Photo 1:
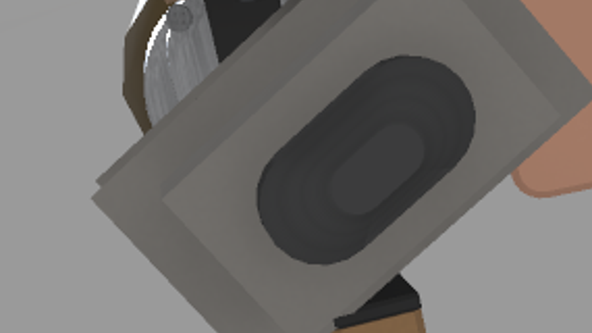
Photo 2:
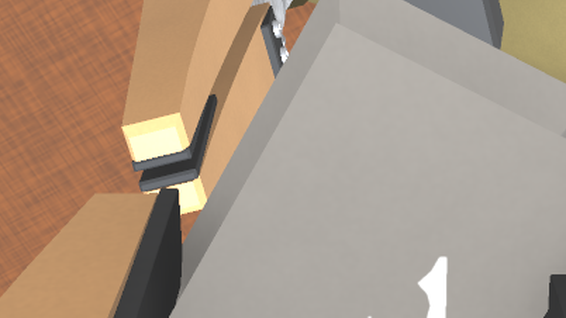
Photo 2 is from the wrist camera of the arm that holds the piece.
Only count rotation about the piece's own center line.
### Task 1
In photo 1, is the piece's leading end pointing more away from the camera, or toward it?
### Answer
Toward
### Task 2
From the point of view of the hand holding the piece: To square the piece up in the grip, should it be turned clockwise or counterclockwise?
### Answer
Counterclockwise
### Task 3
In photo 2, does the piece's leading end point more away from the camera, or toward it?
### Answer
Away
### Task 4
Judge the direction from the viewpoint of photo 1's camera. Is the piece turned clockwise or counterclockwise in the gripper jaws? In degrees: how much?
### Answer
Counterclockwise, 29°
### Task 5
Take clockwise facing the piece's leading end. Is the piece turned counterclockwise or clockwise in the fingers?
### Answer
Counterclockwise
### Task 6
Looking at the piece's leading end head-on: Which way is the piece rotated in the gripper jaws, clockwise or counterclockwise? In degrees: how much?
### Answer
Counterclockwise, 29°
